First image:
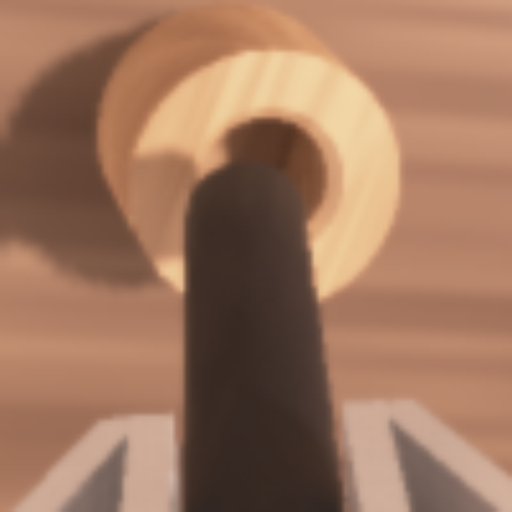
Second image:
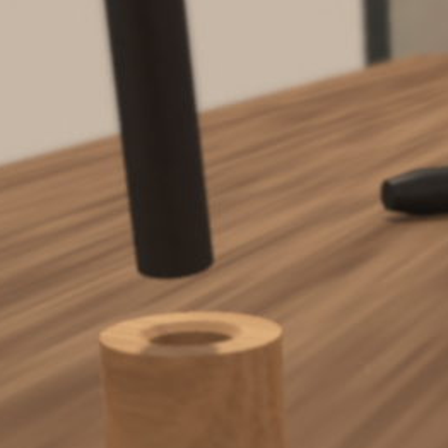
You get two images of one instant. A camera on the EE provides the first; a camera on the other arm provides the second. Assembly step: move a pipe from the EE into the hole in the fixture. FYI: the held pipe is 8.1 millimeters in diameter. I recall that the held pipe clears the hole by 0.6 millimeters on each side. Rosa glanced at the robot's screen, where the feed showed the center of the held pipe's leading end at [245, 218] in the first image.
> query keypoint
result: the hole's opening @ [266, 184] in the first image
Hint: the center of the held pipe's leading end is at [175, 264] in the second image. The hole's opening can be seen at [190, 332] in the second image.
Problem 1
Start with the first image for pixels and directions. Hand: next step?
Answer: Tilt the pipe's tail end 11° to the right, pivoting on its leading end. Move the pipe 3 mm to the right. Then guide it straight in.
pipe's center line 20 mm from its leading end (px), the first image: [252, 319]
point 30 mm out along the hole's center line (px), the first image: [373, 329]
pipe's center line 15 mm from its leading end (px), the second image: [159, 126]
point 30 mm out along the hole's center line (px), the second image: [176, 51]
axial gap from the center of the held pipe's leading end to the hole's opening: 8 mm
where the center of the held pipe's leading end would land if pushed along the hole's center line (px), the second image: [179, 340]
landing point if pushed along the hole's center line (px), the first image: [222, 184]

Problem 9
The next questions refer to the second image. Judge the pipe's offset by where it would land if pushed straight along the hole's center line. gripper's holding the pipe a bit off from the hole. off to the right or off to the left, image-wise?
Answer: to the left

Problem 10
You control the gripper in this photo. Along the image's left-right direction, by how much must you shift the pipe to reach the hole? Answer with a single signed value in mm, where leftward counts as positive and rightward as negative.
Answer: -1 mm
